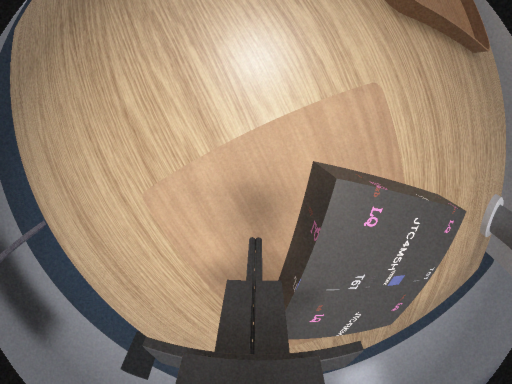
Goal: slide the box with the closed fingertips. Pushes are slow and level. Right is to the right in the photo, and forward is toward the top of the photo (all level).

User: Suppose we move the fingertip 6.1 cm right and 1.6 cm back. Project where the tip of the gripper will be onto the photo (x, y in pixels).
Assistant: (322, 254)

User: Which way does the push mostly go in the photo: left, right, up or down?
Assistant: right

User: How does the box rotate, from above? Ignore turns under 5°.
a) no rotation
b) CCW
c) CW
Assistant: a
